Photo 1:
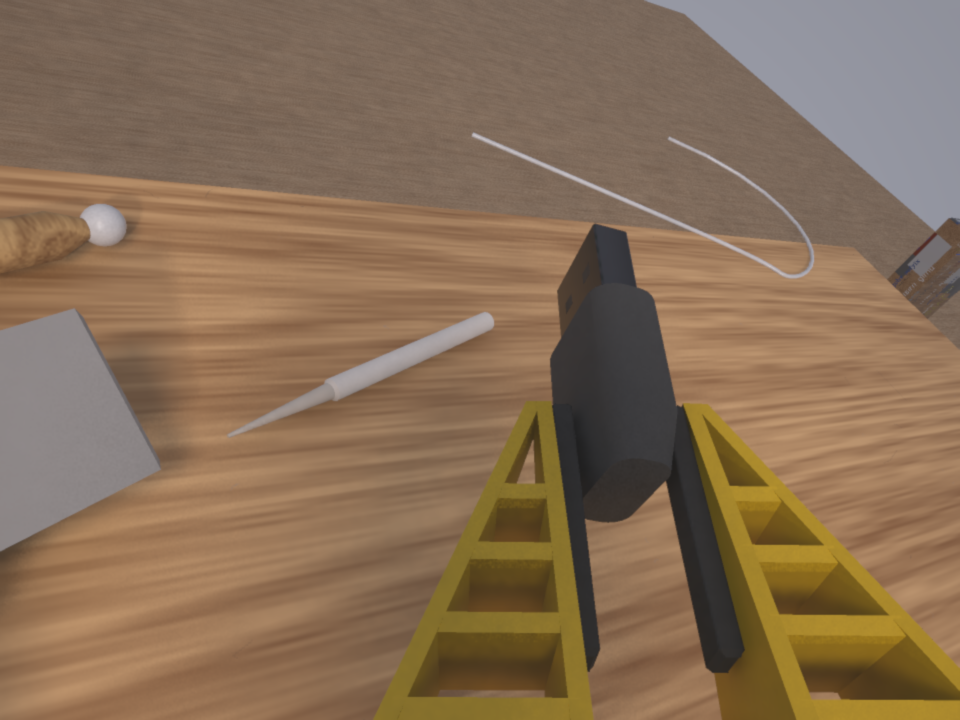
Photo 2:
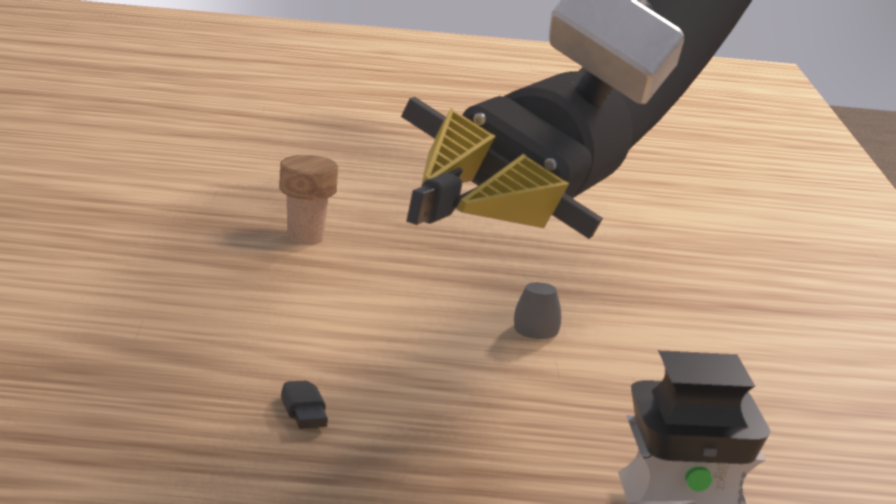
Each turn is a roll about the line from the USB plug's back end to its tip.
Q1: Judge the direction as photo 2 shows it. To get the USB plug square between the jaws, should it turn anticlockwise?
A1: no
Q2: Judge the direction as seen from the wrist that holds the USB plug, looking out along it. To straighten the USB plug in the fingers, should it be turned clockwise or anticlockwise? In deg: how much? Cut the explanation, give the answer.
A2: anticlockwise, 16°
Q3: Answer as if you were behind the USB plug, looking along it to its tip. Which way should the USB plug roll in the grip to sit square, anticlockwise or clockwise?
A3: anticlockwise
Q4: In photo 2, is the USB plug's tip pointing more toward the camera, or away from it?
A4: toward
